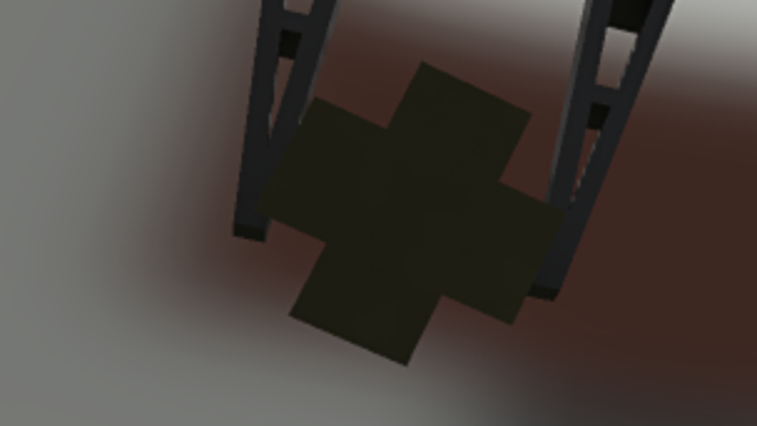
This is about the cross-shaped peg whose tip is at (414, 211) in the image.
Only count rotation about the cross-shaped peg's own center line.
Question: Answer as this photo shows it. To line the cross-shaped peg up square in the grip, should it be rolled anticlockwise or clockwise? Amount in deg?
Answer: Anticlockwise, 12°
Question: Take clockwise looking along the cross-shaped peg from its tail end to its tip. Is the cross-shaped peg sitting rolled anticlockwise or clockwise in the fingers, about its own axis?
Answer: Anticlockwise
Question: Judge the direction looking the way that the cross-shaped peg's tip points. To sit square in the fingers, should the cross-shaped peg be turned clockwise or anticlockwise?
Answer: Clockwise
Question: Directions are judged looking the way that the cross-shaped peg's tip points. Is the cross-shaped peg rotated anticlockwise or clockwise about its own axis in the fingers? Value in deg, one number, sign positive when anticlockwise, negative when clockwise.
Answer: 12
